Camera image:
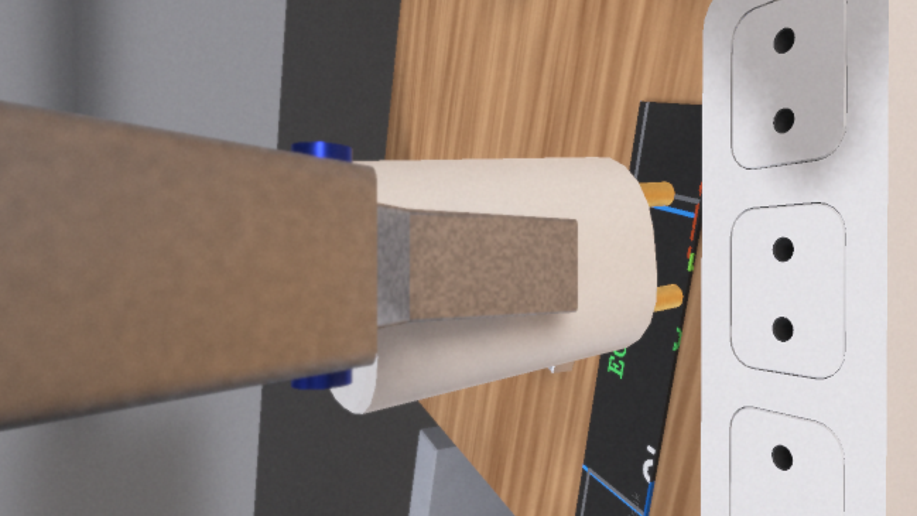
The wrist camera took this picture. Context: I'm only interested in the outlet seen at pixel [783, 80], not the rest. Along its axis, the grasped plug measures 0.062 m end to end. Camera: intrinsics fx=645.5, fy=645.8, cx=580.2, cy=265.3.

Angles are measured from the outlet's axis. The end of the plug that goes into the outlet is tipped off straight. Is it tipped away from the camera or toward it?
away
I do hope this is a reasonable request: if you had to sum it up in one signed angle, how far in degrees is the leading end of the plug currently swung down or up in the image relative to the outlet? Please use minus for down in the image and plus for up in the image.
+6.3°
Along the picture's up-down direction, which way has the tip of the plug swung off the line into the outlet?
Upward
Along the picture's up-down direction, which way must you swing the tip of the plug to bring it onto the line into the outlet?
Downward
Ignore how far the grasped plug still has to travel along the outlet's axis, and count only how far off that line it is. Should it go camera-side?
No.
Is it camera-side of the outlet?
Yes.
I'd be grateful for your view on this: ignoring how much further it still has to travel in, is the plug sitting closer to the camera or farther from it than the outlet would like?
closer
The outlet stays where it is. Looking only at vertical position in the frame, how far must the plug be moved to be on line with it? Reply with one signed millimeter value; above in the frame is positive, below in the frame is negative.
+37 mm
